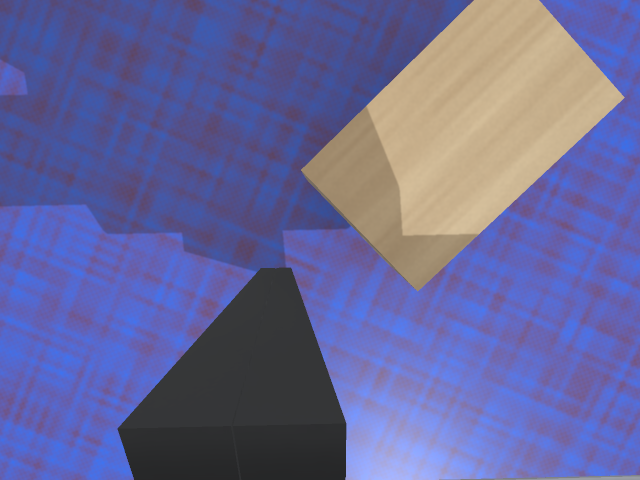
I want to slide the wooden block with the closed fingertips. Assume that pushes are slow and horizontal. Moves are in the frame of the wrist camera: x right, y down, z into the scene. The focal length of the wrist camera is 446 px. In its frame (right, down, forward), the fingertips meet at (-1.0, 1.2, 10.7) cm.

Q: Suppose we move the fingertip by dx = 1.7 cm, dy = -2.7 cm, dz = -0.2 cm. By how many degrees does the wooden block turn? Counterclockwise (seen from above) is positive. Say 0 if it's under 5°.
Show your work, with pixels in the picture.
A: The push goes from (278, 291) to (350, 176).
In the picture, it goes mostly up.
The center of mass is at (432, 147). Projected to the push's height, it's at (424, 150).
The push's line passes left of the center of mass.
Pushing up, left of the center of mass, turns it clockwise.
Answer: -9
